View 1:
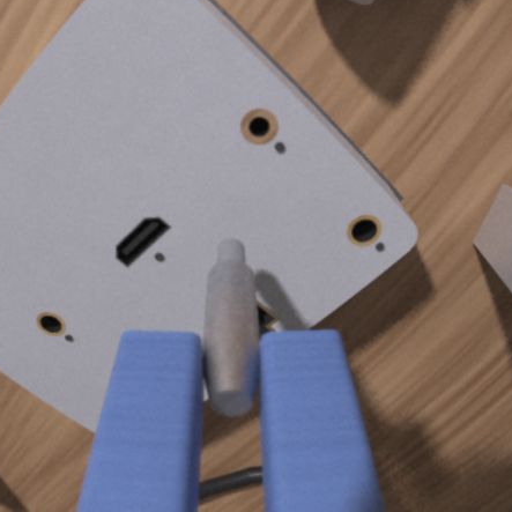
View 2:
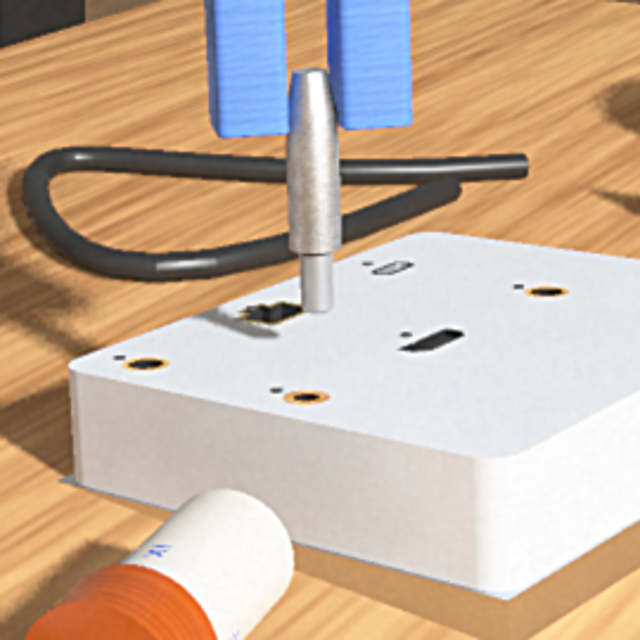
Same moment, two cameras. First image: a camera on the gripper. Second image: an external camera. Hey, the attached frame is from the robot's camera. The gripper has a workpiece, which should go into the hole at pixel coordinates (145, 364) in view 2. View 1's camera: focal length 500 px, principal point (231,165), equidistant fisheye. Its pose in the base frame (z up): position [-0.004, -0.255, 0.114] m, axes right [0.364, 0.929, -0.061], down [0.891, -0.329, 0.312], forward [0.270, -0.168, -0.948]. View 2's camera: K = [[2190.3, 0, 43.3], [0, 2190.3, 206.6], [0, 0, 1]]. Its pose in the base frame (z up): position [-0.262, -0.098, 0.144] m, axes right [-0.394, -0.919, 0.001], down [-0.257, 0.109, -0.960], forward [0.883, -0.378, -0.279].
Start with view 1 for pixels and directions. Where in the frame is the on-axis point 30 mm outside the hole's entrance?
(404,316)
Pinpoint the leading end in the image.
(231,248)
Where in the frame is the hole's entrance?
(364,230)
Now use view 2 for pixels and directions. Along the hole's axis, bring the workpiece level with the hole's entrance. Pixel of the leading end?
(319,353)
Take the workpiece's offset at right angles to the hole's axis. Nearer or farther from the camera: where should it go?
nearer
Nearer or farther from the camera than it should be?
farther
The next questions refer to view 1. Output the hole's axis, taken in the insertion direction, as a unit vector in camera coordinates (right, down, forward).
[0.00, -0.37, 0.93]
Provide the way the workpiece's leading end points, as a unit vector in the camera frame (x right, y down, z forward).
[0.00, -0.37, 0.93]
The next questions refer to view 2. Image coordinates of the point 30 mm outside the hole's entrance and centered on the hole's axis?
(136,189)
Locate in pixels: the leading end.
(317,311)
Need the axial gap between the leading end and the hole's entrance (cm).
0.7 cm
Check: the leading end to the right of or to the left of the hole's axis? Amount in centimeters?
right, 2.9 cm
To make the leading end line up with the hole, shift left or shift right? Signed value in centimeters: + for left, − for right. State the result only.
2.9
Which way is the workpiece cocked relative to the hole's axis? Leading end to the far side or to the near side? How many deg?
0°
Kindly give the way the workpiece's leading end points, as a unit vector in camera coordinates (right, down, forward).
[0.06, 0.97, 0.22]
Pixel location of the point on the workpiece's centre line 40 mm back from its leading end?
(309,74)
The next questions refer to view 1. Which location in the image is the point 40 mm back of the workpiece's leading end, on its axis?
(231,400)
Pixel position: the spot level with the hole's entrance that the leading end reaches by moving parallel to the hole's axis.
(231,230)
